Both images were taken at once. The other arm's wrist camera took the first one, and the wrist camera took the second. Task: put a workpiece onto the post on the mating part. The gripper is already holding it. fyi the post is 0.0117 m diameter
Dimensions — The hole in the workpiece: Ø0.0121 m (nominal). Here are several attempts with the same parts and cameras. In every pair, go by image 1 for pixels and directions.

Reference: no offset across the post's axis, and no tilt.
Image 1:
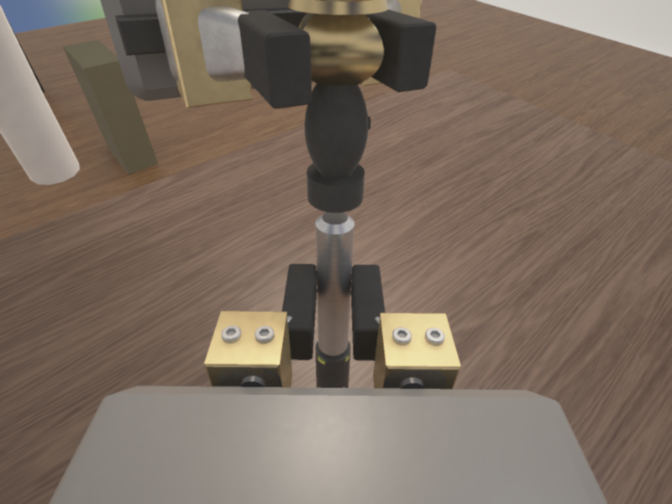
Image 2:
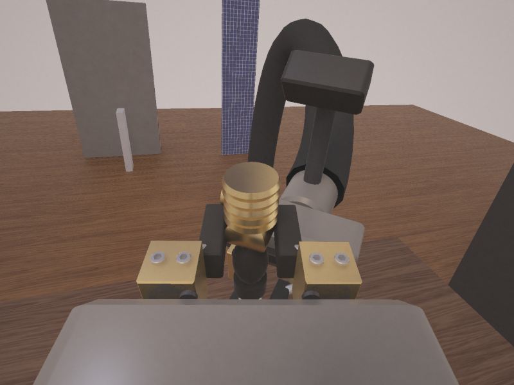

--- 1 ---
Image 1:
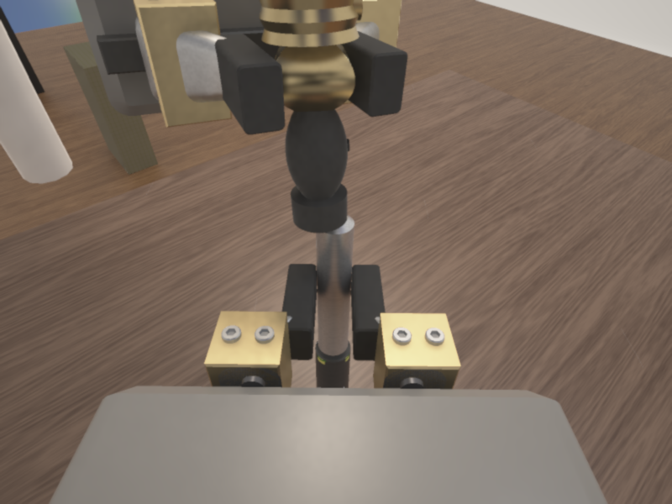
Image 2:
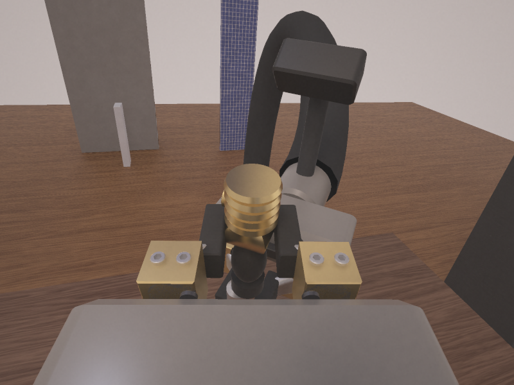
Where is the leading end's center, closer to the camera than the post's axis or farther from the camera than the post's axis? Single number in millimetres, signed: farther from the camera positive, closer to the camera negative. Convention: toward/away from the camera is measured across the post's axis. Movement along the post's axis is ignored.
-2

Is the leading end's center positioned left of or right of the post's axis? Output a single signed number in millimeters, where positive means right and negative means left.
-4

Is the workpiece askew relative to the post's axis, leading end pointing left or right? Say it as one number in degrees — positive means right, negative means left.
2.0

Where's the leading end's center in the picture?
(320, 217)

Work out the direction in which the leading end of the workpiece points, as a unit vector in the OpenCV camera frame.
[0.02, 0.79, 0.61]

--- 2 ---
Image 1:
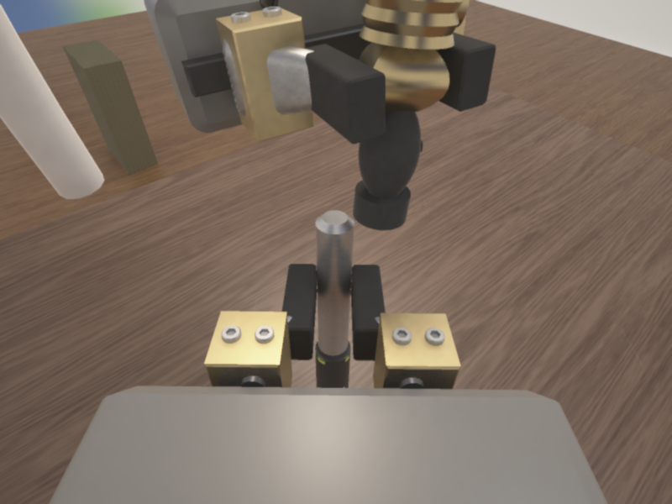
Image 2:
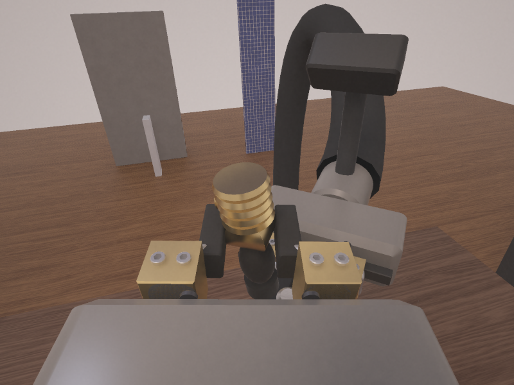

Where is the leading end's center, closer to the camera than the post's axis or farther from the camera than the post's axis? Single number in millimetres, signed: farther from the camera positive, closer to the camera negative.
1

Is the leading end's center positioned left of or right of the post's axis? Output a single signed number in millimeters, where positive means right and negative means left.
13

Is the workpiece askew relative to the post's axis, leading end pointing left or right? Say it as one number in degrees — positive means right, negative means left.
-2.7

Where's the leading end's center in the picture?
(379, 215)

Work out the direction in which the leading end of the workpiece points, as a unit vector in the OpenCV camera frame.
[-0.07, 0.79, 0.60]
